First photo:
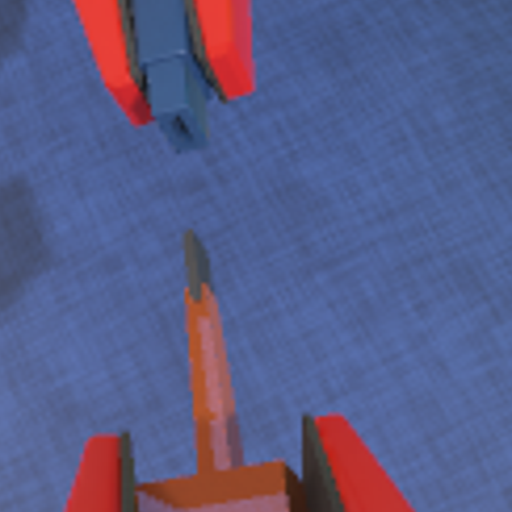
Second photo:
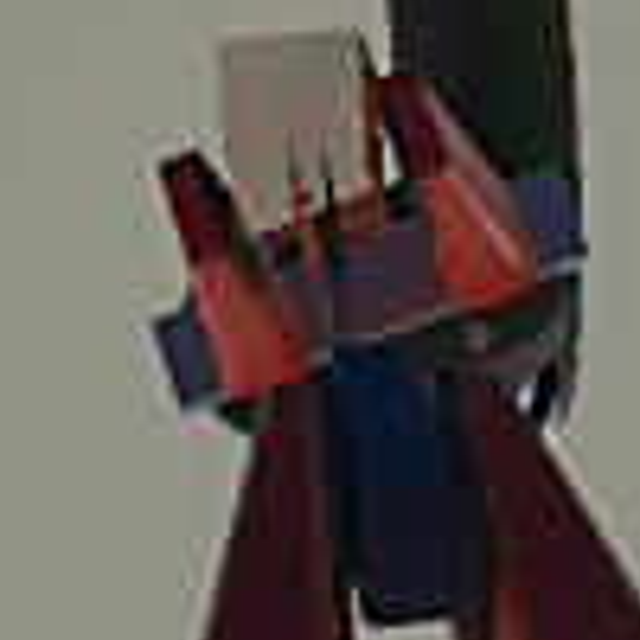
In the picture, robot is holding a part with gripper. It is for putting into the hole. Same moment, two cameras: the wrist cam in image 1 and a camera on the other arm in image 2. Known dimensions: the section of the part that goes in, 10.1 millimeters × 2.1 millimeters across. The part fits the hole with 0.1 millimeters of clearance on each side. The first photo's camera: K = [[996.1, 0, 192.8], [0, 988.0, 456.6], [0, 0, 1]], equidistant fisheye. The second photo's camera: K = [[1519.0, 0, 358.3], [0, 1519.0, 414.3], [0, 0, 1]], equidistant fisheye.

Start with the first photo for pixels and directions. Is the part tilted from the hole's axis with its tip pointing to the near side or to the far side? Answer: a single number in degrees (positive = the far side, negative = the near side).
0
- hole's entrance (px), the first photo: (182, 131)
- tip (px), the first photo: (194, 241)
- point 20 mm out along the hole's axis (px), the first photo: (192, 227)
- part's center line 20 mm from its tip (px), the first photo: (207, 349)
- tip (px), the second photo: (339, 303)
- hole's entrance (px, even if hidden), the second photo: (366, 398)
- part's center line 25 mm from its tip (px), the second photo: (318, 216)
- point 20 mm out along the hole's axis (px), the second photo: (342, 312)
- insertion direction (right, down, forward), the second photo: [0.14, 0.53, -0.84]
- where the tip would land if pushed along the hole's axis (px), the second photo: (366, 398)
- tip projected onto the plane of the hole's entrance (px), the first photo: (182, 131)
